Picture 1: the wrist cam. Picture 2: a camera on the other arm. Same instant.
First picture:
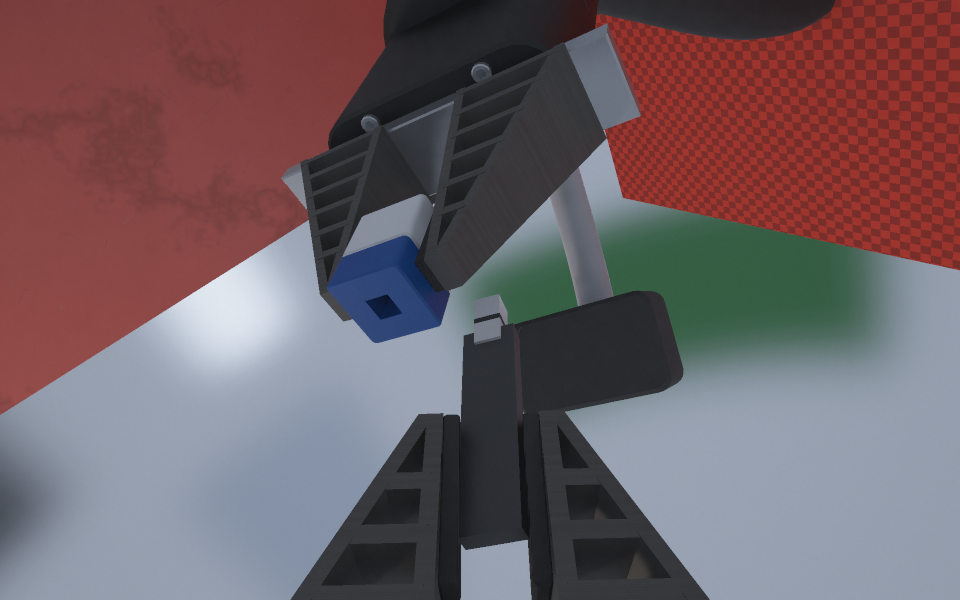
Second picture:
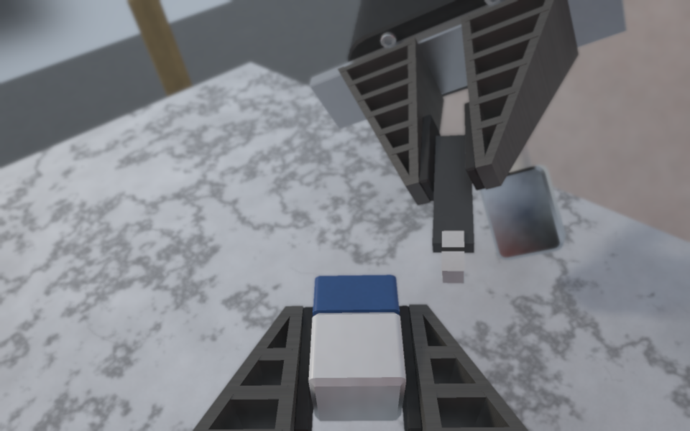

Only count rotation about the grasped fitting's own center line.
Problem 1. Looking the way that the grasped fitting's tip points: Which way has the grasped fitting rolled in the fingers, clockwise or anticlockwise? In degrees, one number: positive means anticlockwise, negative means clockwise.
+18
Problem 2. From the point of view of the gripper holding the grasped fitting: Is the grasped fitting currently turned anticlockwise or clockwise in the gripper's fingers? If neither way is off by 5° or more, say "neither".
anticlockwise
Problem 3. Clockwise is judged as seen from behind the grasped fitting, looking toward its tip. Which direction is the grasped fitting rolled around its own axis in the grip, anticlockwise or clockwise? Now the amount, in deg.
anticlockwise, 18°
